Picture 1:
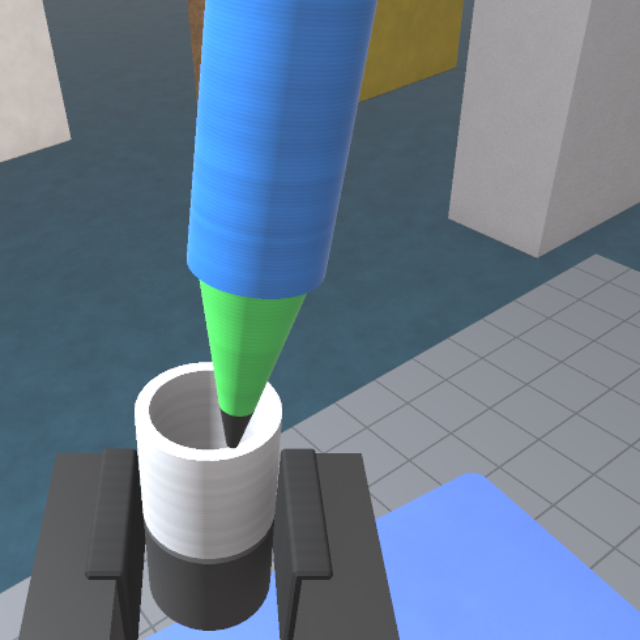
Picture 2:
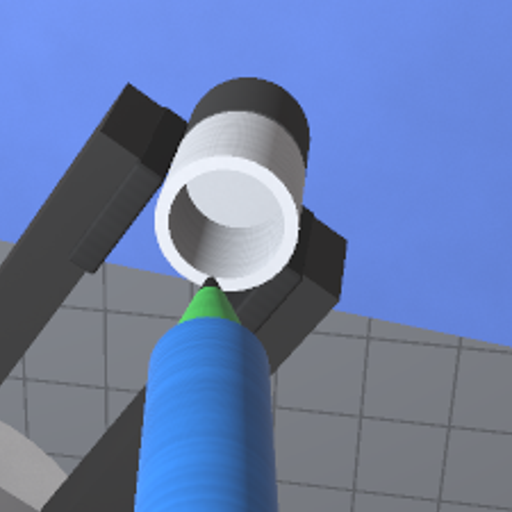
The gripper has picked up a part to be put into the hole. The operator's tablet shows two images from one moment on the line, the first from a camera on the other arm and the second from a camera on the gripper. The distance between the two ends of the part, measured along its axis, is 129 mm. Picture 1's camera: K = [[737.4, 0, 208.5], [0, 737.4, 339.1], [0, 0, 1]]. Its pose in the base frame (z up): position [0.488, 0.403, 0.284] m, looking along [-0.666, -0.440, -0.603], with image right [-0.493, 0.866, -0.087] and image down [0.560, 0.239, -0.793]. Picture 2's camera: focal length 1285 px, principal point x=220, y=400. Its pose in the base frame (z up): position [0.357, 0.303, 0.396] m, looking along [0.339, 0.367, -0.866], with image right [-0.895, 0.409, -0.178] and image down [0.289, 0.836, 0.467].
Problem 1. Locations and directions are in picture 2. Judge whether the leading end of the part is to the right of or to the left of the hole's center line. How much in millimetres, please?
left, 0.2 mm
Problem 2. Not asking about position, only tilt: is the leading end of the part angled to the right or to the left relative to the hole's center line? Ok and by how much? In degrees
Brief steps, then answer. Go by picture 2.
Leading end at x=210, y=280
50 mm back along its center line: x=207, y=448
If it were straight, that would be at x=168, y=444
The difference has a component of 39.0 px to the right
At about 7.77 px/mm, that's 39.0 / 7.77 = 5.0 mm
Its back end leans asin(5.0 / 50) = 6° that way, so its leading end points to the left
Final answer: left, 6°
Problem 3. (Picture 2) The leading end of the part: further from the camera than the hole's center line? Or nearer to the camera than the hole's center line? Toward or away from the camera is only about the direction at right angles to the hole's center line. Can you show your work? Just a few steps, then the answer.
Picture 2: leading end at x=210, y=280, hole at x=226, y=225
Picture 1: leading end at x=232, y=444, hole at x=208, y=407
Let g be the gap along the axis, d the offset away from picture 2's camera, and s the offset to the right in picture 2
s ≈ -0.2 mm
In picture 2 it looks 9.3 mm out along the axis: 0.39 g + 0.92 d = 9.3
In picture 1 it looks -5.4 mm out along the axis: 0.75 g - 0.62 d + 0.25 s = -5.4
Solving: g = 0.9 mm, d = 9.7 mm
Final answer: further
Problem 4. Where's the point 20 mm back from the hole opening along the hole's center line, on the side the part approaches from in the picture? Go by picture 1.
x=207, y=300
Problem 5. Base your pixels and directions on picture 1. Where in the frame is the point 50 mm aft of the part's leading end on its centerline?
x=277, y=96
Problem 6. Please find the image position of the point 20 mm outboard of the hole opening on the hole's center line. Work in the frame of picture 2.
x=212, y=278
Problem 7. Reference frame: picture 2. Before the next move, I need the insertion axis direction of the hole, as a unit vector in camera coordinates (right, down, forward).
[0.10, -0.50, 0.86]
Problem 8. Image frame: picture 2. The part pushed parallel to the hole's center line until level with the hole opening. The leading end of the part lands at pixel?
x=211, y=278
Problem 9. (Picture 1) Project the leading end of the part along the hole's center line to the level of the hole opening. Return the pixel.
x=232, y=448
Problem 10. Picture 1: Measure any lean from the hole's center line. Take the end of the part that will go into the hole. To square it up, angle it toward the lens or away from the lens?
Away from the lens
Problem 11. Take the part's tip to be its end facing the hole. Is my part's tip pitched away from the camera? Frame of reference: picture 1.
No.
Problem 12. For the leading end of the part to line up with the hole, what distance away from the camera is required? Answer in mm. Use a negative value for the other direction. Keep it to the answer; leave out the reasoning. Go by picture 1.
+9.0
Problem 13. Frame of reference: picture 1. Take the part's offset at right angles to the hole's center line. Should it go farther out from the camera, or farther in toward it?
Farther out from the camera, 9.0 mm.
